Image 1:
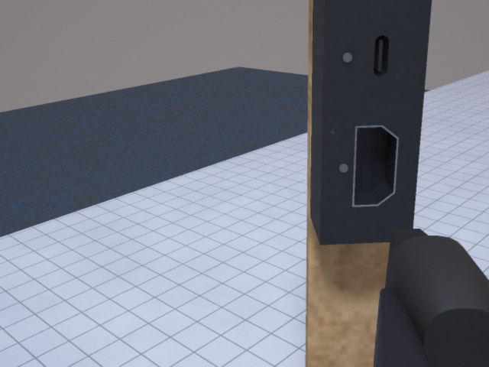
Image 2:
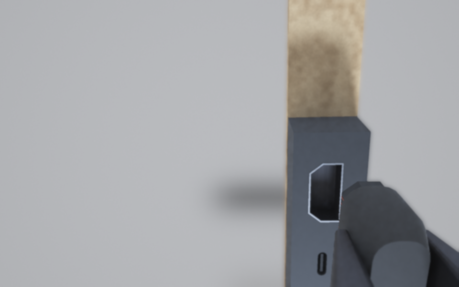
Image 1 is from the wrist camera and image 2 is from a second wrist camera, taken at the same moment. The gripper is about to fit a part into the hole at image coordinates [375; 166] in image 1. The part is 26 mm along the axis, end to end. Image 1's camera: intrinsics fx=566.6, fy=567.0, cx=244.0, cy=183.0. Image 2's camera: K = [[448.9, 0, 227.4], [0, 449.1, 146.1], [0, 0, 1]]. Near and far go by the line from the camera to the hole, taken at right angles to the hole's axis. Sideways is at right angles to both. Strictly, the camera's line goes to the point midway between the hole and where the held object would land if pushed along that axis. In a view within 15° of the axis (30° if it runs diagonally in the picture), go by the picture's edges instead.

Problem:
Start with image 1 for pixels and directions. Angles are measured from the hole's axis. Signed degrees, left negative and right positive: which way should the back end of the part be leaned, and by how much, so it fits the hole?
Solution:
+2°
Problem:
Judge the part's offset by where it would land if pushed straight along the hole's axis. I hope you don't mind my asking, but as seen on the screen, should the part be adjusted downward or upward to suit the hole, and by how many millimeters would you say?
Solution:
Upward, 9.5 mm
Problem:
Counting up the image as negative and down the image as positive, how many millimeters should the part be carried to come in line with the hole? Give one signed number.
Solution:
-9.5 mm
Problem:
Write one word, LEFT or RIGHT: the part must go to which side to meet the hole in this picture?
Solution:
RIGHT
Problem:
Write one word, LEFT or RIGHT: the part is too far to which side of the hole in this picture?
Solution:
LEFT
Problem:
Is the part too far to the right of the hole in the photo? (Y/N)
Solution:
N
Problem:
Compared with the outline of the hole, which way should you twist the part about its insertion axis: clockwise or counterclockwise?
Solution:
Twist it counterclockwise.
